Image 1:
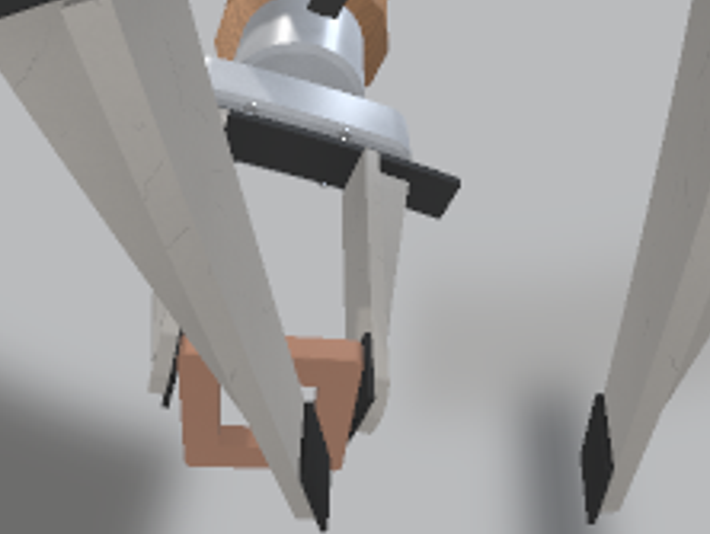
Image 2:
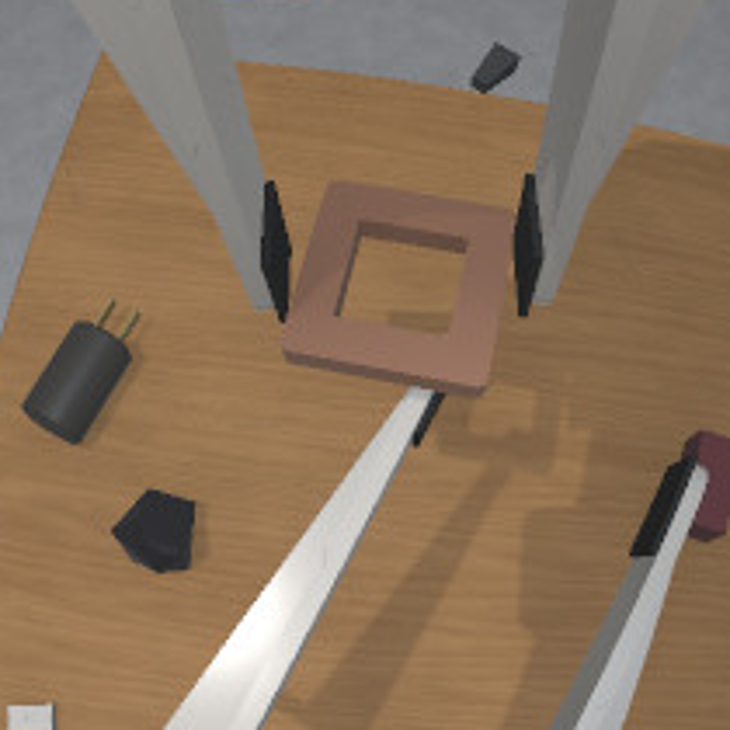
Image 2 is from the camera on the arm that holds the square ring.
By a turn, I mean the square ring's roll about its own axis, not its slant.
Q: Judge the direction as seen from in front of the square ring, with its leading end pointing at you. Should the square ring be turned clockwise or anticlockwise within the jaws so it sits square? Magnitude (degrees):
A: 13.2° clockwise

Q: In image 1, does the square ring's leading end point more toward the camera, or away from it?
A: toward
